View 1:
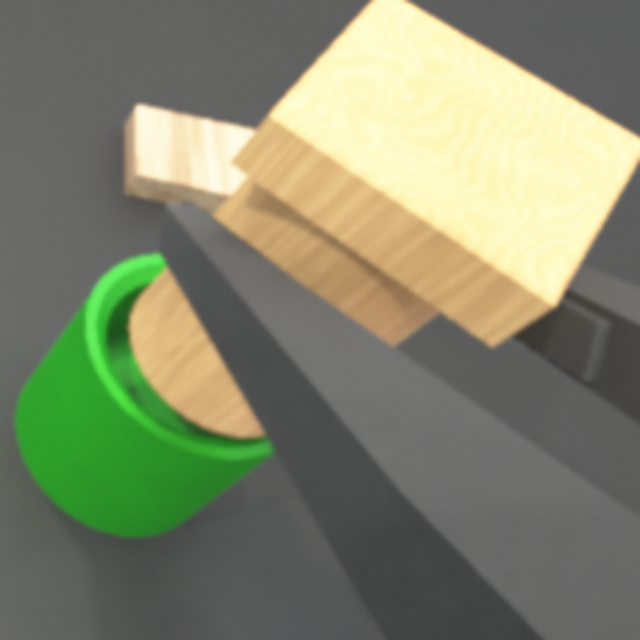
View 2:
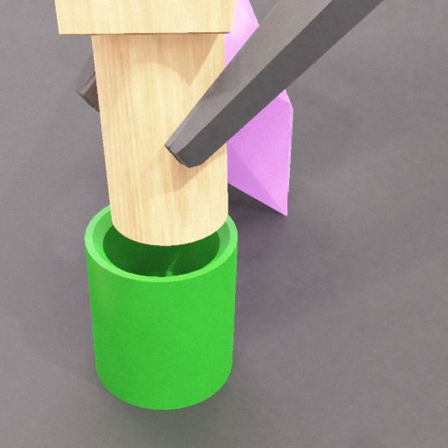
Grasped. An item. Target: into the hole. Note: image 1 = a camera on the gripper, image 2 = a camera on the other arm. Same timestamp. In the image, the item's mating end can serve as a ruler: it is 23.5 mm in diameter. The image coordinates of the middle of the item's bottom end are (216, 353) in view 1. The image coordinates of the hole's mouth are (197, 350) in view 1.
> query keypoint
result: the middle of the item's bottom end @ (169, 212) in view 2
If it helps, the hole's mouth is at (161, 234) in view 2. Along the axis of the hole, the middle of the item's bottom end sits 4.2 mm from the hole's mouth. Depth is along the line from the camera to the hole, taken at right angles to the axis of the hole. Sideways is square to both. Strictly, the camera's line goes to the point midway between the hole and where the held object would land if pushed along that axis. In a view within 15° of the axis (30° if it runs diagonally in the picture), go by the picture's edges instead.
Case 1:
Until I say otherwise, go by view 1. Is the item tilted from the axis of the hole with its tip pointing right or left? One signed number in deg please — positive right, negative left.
-1
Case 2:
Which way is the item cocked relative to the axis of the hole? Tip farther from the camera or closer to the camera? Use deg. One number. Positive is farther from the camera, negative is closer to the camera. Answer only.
-3
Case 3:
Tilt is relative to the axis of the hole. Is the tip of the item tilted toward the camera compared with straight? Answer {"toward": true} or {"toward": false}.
{"toward": true}
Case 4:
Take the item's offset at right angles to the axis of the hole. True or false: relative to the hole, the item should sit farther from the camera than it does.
True
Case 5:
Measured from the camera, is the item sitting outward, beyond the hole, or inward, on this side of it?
Inward
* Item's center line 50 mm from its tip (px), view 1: (450, 138)
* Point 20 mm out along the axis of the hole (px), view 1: (262, 282)
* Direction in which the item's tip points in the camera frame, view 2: [0.07, 0.82, 0.56]
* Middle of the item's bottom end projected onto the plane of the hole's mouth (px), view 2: (169, 229)
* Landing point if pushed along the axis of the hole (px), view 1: (203, 366)
